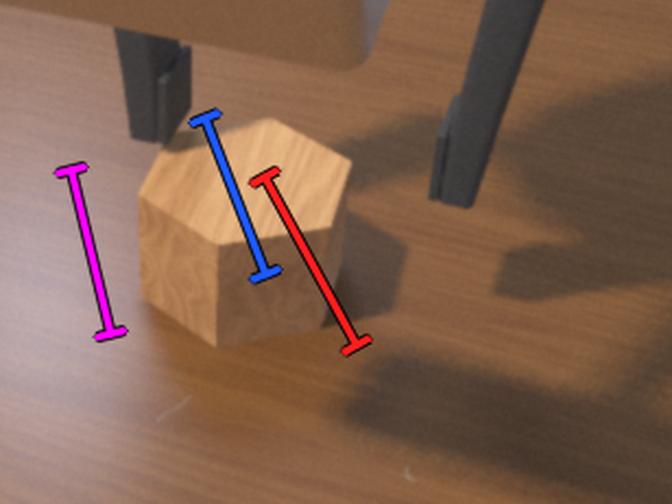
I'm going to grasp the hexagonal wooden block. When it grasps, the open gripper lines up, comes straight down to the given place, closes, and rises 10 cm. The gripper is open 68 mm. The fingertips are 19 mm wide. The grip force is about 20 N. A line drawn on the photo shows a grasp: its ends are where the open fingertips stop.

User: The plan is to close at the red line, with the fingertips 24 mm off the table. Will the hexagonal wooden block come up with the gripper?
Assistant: No.
